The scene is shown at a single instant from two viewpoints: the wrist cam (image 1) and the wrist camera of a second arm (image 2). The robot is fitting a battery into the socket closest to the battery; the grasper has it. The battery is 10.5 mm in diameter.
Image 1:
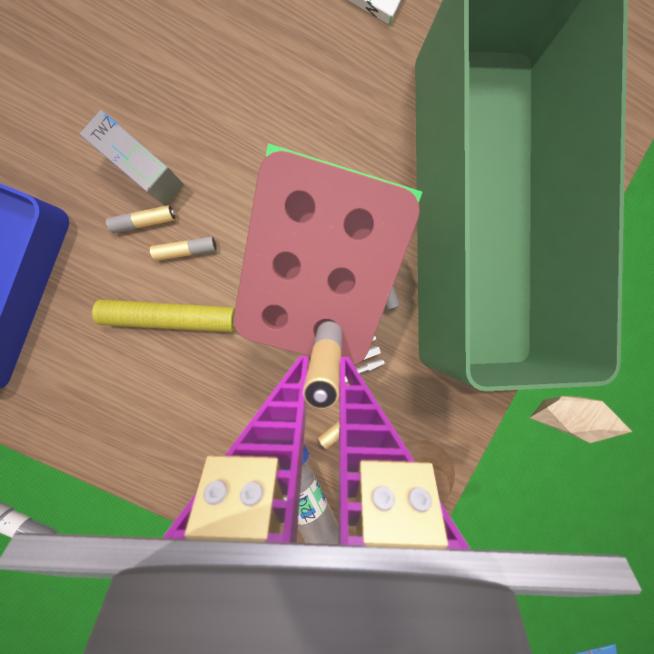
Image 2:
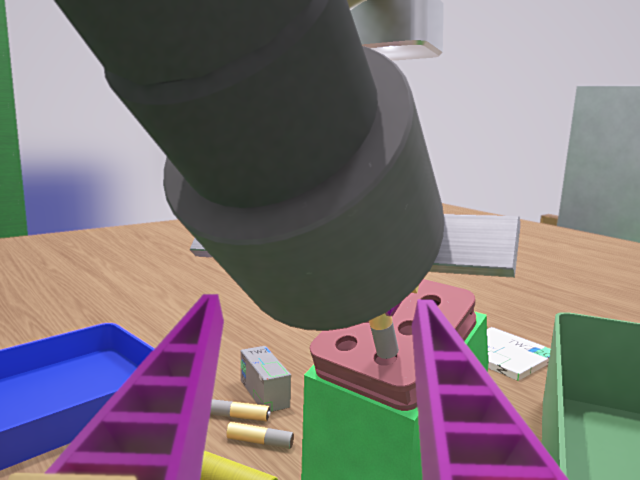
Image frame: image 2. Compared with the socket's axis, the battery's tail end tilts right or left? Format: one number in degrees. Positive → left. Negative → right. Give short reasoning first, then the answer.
Tip at (387, 351)
20 mm back along its center line: (380, 318)
If it were straight, that would be at (381, 318)
The difference has a component of 1.7 px left
At about 2.24 px/mm, that's 1.7 / 2.24 = 0.8 mm
Its tail end leans asin(0.8 / 20) = 2° that way, so its tip points right
Final answer: 2

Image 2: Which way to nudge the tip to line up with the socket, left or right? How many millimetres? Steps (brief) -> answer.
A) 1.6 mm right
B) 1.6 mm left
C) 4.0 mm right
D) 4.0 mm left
Tip at (387, 351), socket at (385, 356)
Gap along the axis ≈ 3.0 mm
Pushed straight in, it lands at (388, 356)
Its miss has a component of 3.4 px right
Scale that way ≈ 2.14 px/mm
Offset = 3.4 / 2.14 = 1.6 mm
Final answer: B
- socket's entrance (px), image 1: (326, 331)
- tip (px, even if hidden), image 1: (329, 332)
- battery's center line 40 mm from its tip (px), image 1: (321, 386)
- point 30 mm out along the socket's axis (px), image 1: (323, 366)
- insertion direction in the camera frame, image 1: [0.02, -0.39, 0.92]
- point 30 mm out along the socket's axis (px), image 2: (376, 306)
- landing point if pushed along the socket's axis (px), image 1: (329, 330)

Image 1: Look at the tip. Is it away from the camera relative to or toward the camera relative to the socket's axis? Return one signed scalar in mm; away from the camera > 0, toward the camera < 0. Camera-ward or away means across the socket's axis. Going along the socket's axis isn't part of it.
-0.7
